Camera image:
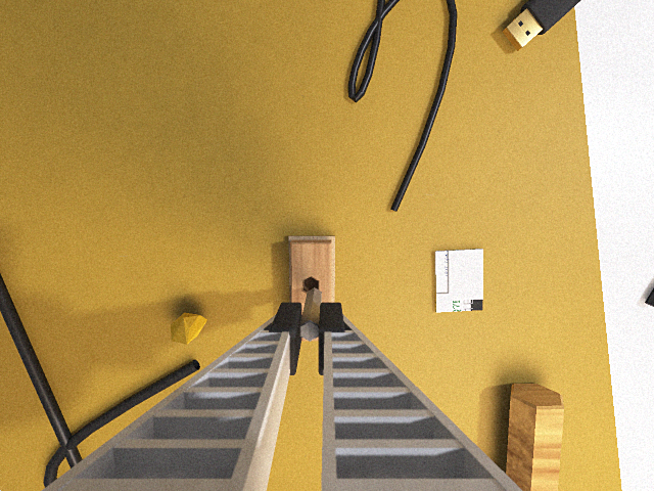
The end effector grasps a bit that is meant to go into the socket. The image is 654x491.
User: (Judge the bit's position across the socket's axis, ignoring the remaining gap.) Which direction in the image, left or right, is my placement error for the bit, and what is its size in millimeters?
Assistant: Right, 2.1 mm

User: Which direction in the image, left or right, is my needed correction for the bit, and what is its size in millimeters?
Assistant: Left, 2.1 mm

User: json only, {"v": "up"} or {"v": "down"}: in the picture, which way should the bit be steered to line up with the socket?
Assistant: {"v": "up"}

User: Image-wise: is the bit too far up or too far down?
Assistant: Too far down

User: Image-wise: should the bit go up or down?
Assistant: Up
